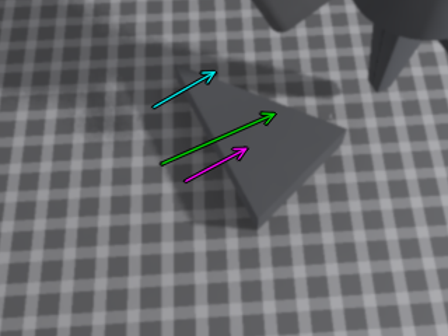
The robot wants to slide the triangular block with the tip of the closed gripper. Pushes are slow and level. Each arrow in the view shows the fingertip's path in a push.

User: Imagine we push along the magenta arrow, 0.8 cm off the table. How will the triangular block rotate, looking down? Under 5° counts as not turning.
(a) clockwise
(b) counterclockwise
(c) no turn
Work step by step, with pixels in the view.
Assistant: The push goes from [185, 181] to [245, 148].
In the view, it goes mostly right.
The center of mass is at [257, 141].
The push's line passes through the center of mass.
Pushing right, through the center of mass, slides it with almost no turn.
Answer: c
